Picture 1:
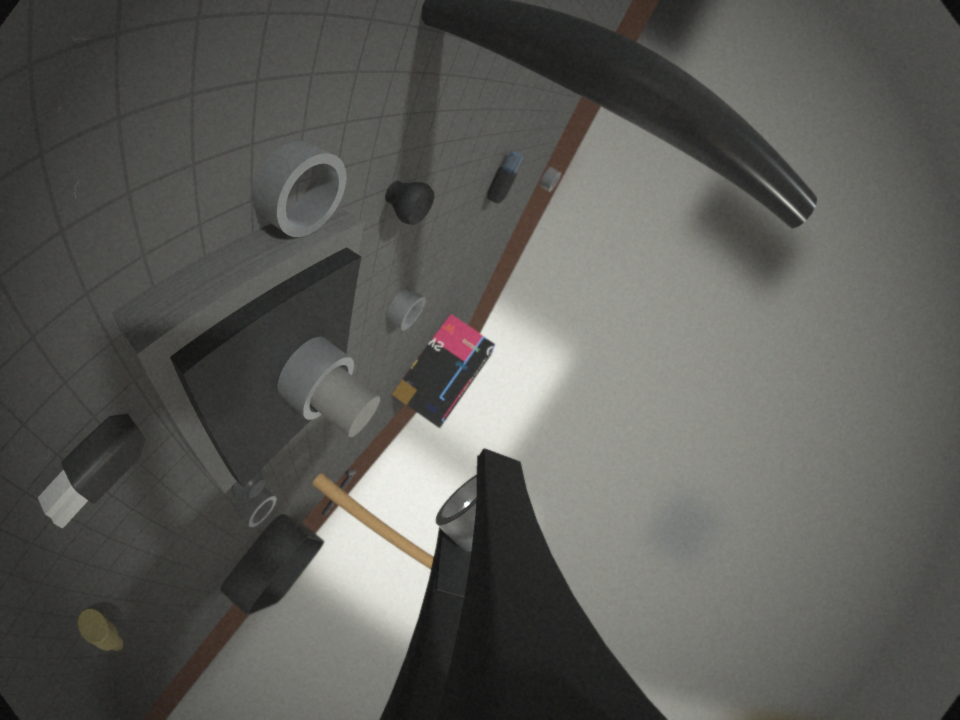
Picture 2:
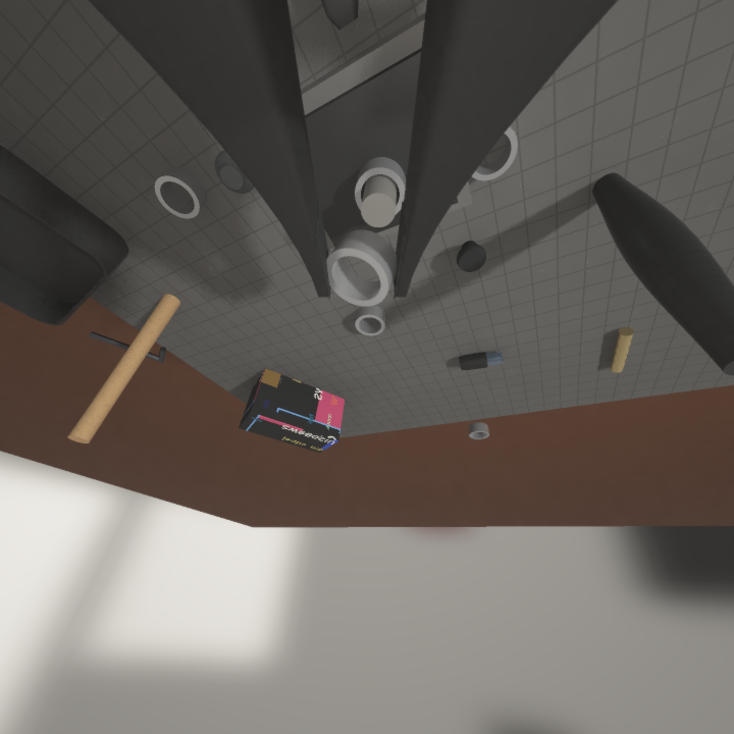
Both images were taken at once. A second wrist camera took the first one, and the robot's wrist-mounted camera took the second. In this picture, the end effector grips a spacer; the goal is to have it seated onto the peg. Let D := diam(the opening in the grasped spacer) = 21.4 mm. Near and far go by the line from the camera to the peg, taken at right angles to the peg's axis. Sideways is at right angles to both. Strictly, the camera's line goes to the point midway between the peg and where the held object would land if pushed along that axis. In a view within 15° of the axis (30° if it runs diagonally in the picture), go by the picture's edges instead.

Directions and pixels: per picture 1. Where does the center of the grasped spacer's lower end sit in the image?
(464, 495)
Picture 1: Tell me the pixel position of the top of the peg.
(364, 417)
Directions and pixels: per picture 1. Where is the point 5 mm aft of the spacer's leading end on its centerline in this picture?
(474, 505)
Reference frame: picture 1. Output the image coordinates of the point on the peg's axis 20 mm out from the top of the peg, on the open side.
(409, 450)
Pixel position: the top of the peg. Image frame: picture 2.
(378, 211)
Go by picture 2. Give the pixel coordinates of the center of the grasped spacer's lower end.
(367, 260)
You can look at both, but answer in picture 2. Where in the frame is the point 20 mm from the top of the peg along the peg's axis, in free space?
(375, 232)
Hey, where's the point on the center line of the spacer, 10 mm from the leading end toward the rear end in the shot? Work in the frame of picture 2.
(359, 274)
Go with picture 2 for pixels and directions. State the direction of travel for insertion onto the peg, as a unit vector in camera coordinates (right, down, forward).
[0.08, -0.80, 0.60]
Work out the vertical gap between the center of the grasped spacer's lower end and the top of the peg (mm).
44 mm
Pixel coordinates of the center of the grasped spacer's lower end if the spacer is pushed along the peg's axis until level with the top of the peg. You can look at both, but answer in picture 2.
(374, 209)
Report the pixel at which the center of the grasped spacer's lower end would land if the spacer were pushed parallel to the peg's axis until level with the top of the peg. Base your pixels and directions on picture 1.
(361, 421)
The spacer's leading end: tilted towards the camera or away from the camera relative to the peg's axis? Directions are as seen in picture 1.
Towards
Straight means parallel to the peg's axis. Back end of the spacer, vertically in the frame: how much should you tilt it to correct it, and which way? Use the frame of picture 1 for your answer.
12°, up
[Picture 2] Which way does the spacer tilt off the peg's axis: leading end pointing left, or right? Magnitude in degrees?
Right, 16°
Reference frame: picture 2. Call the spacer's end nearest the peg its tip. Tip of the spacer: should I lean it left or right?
Left.
